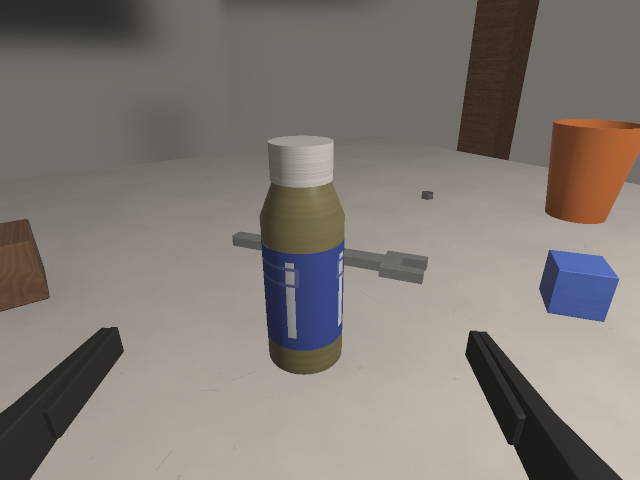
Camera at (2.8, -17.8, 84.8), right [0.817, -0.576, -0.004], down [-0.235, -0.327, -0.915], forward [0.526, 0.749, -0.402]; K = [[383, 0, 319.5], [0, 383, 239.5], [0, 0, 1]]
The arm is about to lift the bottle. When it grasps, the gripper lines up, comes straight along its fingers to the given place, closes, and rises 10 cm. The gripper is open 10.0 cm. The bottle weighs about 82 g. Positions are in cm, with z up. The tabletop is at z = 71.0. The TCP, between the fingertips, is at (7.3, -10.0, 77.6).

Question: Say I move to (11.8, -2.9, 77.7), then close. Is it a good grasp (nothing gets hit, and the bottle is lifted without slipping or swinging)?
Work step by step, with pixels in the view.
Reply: Open fingertips: (192, 230) and (397, 230)
Their height above the table: 6.7 cm
Way in: clear.
The fingers overlap it by 2.6 cm from their tips.
Width at the pads: 3.8 cm
Once gripped, the pads press on it head-on.
Weight: about 82 g
Center of mass: (303, 267)
The pads can hold that.
Answer: Yes

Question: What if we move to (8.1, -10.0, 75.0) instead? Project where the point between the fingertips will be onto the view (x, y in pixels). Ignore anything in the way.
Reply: (316, 396)

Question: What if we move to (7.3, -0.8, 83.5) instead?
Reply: (170, 106)
